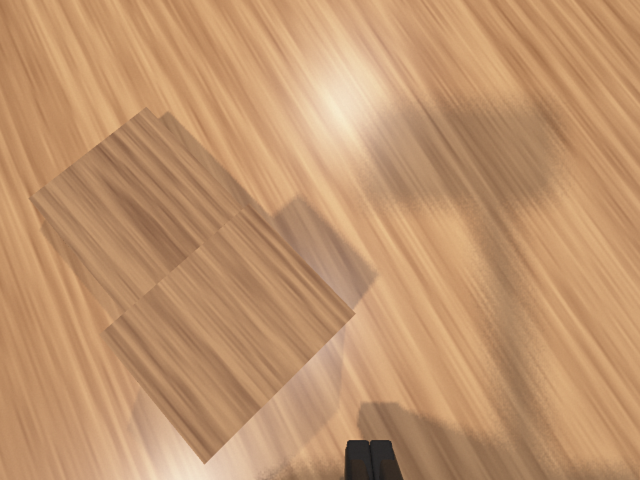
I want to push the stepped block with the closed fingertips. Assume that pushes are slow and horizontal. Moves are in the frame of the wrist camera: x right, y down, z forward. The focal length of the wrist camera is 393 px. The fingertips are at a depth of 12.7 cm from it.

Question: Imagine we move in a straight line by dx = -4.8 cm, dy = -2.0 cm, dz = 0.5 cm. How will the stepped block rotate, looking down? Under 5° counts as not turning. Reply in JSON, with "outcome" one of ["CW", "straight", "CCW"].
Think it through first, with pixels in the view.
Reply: The push goes from (368, 448) to (224, 380).
In the view, it goes mostly left.
The center of mass is at (209, 286).
The push's line passes below the center of mass.
Pushing left, below the center of mass, turns it clockwise.
Answer: {"outcome": "CW"}

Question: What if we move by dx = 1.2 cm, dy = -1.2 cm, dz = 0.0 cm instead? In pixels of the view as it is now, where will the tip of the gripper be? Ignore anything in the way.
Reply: (405, 410)
